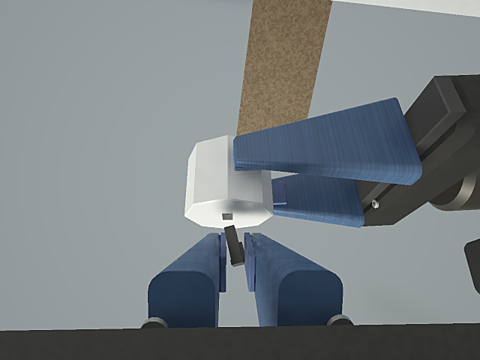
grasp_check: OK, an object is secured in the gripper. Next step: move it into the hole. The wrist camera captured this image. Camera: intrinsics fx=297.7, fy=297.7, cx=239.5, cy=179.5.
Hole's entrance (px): [227, 216]
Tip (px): [229, 227]
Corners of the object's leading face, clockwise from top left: [223, 227], [234, 224], [235, 228], [225, 231]
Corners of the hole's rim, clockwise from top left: [221, 213], [232, 213], [233, 220], [222, 220]
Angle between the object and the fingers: 62°
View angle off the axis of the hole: 71°
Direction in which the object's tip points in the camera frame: [-0.23, -0.90, 0.36]
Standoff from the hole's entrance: 7.8 mm
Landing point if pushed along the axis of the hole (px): [229, 211]
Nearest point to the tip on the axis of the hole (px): [227, 233]
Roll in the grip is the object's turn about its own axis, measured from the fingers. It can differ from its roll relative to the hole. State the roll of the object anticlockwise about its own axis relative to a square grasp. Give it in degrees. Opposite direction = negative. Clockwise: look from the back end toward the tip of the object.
7
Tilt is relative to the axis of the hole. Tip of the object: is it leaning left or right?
Left.
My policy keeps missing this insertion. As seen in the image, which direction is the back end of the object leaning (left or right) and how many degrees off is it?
Right, 13 degrees
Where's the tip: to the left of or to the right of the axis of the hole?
Right
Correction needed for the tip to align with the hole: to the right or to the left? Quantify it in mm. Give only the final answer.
Left, 1.1 mm
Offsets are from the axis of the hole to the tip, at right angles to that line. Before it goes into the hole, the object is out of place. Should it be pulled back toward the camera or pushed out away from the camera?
Pushed out
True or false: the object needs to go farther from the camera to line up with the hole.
True
